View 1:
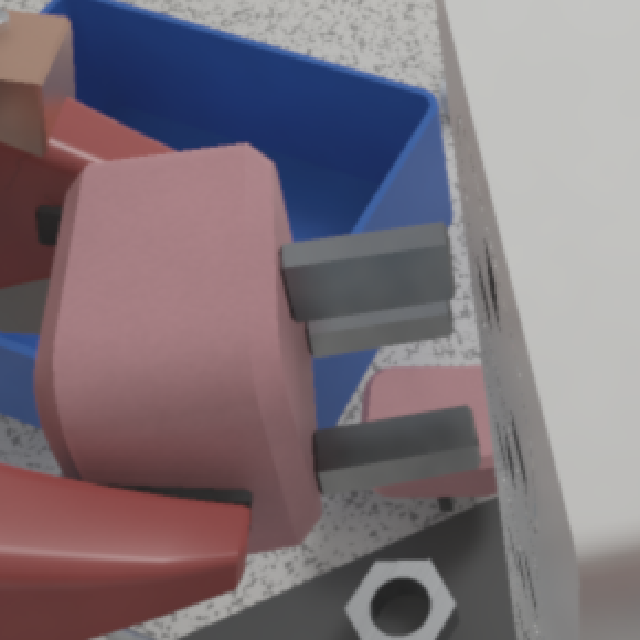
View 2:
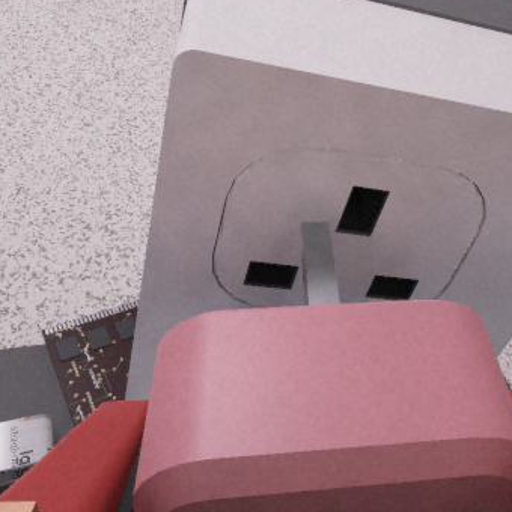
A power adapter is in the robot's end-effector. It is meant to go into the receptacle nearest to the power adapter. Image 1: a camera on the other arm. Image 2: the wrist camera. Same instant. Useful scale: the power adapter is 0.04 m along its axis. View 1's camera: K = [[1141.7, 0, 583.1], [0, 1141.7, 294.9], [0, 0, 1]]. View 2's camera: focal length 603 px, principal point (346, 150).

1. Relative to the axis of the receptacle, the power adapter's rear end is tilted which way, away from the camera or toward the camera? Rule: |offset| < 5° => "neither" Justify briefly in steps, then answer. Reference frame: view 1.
Leading end at (456, 310)
30 mm back along its center line: (187, 351)
If it were straight, that would be at (190, 359)
The difference has a component of 1.6 px toward the camera
At about 1.91 px/mm, that's 1.6 / 1.91 = 0.8 mm
Its rear end leans asin(0.8 / 30) = 2° that way, so its leading end points away from the camera
Answer: neither

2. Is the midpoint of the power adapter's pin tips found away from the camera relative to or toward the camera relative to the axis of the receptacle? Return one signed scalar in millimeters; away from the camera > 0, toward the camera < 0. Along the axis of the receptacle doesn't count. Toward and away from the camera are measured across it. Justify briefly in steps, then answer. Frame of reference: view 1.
View 1: leading end at (456, 310), receptacle at (496, 325)
View 2: leading end at (313, 273), receptacle at (348, 244)
Let g be the gap along the axis, d the offset away from view 1's camera, and s the offset downward in view 1
s ≈ -2.5 mm
In view 1 it looks 4.1 mm out along the axis: 1.0 g + 0.05 d = 4.1
In view 2 it looks -6.4 mm across the axis (right is positive): -0.84 d + 0.55 s = -6.4
Solving: g = 3.8 mm, d = 6.0 mm
Answer: 6.0

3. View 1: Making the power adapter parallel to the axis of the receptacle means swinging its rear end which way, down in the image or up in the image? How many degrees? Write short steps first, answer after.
Leading end at (456, 310)
30 mm back along its center line: (187, 351)
If it were straight, that would be at (190, 359)
The difference has a component of 8.5 px up in the image
At about 9.0 px/mm, that's 8.5 / 9.0 = 0.9 mm
Its rear end leans asin(0.9 / 30) = 2° that way, so its leading end points down in the image
Answer: Down, 2°

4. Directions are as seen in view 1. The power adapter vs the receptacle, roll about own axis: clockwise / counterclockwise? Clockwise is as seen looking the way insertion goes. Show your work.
Across its leading end, its midline runs from (448, 232) to (464, 379)
Matched to the receptacle, that would run from (452, 249) to (460, 363)
So it's rolled about 13° counterclockwise
Answer: Counterclockwise

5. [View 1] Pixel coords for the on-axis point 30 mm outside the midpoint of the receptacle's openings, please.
(219, 377)

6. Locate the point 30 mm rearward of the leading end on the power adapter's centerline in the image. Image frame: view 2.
(330, 455)

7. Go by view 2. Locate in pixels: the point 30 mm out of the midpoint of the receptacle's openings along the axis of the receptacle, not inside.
(376, 417)

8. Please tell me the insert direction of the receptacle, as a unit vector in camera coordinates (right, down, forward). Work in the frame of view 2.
[-0.11, -0.61, 0.79]

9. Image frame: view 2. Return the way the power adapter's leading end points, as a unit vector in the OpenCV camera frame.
[-0.11, -0.57, 0.81]

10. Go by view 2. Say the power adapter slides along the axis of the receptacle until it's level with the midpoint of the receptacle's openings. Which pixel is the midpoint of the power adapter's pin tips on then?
(311, 255)

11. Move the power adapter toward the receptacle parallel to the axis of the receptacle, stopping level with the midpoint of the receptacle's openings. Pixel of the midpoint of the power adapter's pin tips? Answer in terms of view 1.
(489, 304)

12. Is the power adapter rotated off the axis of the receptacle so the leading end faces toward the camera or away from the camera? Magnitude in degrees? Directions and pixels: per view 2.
Away, 2°
